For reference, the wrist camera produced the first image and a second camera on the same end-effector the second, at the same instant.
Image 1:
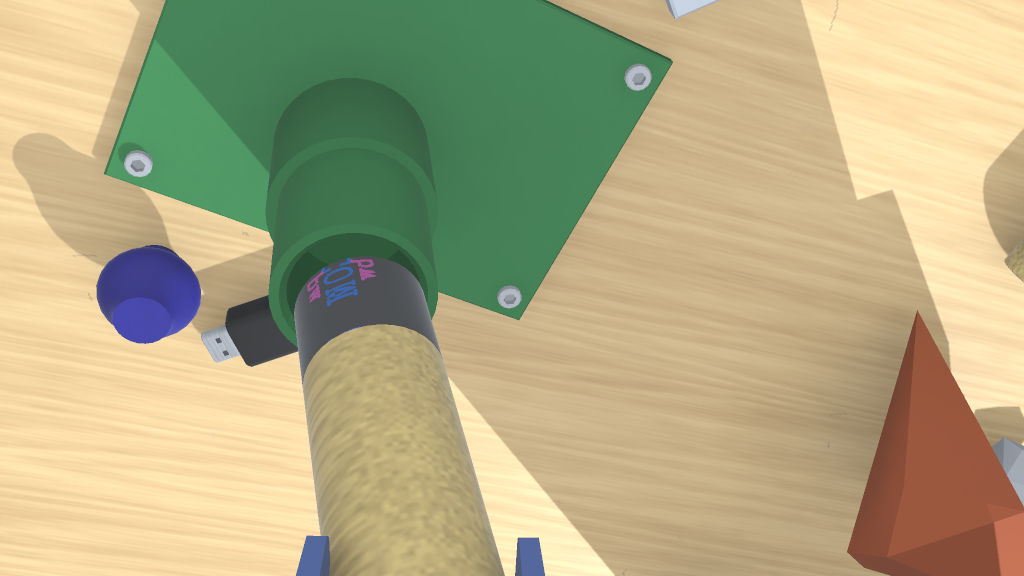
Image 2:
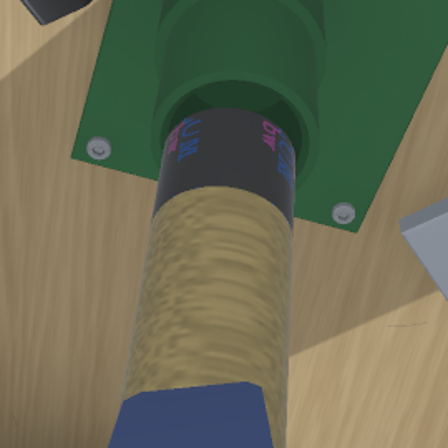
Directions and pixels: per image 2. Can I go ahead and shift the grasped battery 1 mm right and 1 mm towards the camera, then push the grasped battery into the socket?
No. Swing the grasped battery's back end 6.3° towards the camera, pivoting on its leading end. Then make that move, and guide it straight in.
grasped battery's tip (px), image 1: [360, 309]
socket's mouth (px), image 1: [354, 296]
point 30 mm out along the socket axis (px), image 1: [356, 415]
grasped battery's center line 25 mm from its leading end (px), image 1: [381, 412]
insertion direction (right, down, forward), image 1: [-0.13, -0.53, 0.84]
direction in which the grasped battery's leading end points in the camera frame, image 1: [-0.23, -0.56, 0.79]
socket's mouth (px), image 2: [234, 144]
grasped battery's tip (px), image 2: [229, 157]
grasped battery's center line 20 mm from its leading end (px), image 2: [220, 248]
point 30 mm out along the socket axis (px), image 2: [227, 266]
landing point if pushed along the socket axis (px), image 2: [230, 149]
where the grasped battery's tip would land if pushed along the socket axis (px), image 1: [360, 301]
